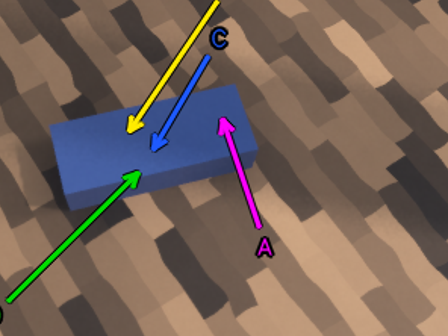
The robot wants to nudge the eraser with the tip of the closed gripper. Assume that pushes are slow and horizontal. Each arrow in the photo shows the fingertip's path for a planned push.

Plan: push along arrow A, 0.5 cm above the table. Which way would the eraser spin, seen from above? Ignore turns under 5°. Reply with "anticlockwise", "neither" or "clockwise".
anticlockwise
